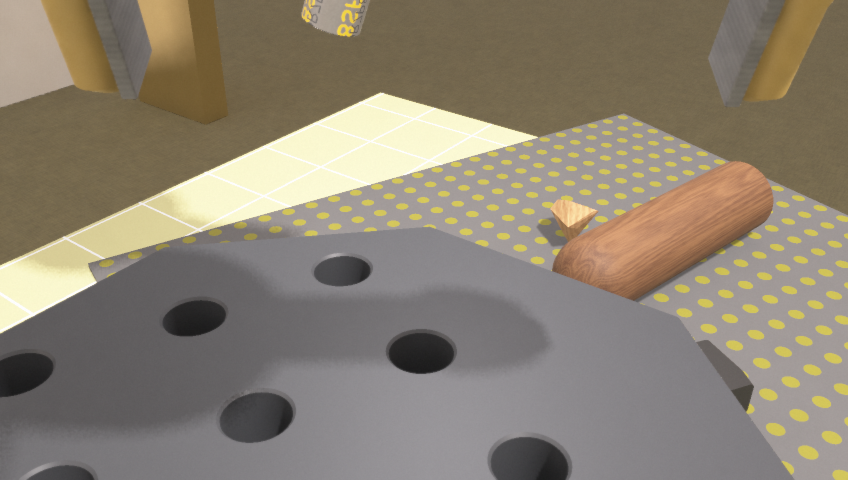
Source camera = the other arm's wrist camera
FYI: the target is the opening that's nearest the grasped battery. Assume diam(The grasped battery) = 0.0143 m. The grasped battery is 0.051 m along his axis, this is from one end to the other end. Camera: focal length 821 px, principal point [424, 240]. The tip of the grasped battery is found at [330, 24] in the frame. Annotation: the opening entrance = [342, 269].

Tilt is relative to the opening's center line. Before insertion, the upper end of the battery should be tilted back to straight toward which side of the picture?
Left
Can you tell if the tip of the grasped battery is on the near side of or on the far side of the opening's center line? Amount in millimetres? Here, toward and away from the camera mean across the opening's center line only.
Far side, 7.1 mm
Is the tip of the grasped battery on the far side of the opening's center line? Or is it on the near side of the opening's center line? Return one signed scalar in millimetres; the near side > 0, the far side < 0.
-7.1
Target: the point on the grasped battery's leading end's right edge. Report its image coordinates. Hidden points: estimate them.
[359, 33]
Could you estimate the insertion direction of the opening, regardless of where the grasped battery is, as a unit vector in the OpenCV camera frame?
[0.00, 0.86, 0.52]
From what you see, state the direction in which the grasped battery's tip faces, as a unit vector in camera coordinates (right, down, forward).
[-0.32, 0.81, 0.48]
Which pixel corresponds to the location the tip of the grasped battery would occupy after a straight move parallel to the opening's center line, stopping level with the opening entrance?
[343, 254]
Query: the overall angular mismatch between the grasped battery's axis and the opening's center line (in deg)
19 deg
